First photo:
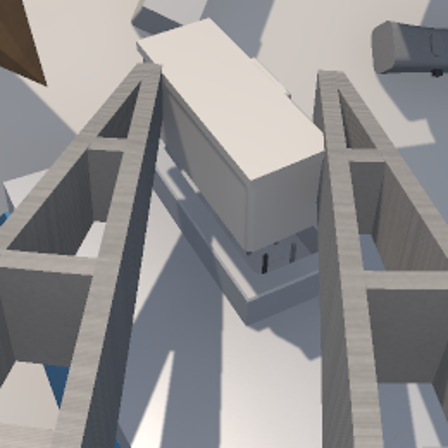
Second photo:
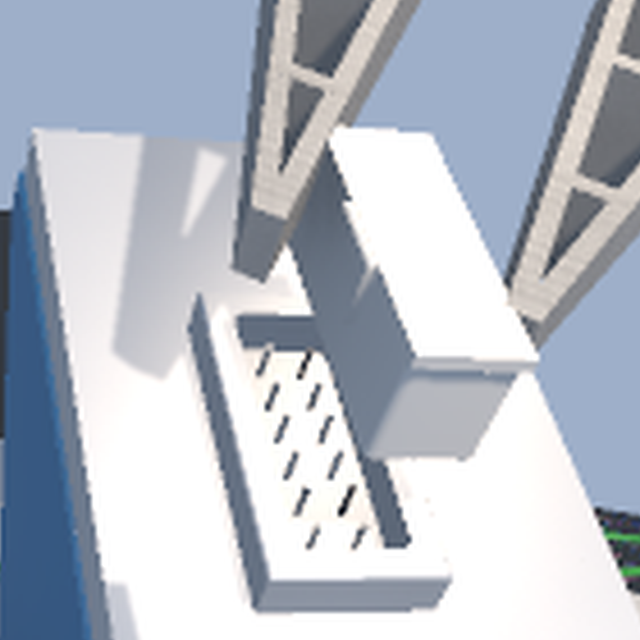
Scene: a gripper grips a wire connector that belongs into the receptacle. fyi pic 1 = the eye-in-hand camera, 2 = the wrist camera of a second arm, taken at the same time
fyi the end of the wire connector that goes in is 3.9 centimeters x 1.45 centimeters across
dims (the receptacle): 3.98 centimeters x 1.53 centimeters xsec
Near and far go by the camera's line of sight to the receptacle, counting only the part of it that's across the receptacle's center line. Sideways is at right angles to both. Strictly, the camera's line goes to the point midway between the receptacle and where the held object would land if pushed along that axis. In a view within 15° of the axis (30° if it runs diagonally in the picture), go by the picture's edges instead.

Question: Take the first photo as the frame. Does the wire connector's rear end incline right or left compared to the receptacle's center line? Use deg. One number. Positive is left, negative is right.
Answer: 1
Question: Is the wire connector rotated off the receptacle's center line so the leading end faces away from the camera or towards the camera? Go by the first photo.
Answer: away
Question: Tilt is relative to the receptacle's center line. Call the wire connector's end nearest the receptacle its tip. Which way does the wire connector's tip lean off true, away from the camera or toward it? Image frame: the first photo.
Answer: Away
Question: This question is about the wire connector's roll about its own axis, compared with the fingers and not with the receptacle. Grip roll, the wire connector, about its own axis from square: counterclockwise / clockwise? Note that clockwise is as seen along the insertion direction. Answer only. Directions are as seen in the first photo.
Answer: counterclockwise
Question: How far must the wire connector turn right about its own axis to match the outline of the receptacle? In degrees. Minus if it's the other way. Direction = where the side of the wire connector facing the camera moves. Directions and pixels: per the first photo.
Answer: -1
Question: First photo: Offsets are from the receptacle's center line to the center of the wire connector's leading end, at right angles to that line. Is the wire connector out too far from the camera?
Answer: No
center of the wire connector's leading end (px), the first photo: x=228, y=167
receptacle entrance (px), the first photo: x=240, y=193
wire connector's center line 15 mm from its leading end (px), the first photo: x=227, y=103
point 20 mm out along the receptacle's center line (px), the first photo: x=244, y=112
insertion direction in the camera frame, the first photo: [0.03, 0.85, 0.53]
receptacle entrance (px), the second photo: x=318, y=424
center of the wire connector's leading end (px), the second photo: x=374, y=343
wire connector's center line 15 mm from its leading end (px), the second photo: x=415, y=254
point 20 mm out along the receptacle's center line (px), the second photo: x=364, y=313
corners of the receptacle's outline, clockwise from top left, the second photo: x=232, y=312, x=337, y=316, x=414, y=549, x=295, y=550
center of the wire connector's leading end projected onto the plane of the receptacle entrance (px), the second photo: x=347, y=404
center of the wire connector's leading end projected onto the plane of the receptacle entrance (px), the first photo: x=226, y=212
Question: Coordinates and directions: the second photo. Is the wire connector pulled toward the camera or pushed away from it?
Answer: pushed
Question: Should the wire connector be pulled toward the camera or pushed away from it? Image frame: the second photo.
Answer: pulled
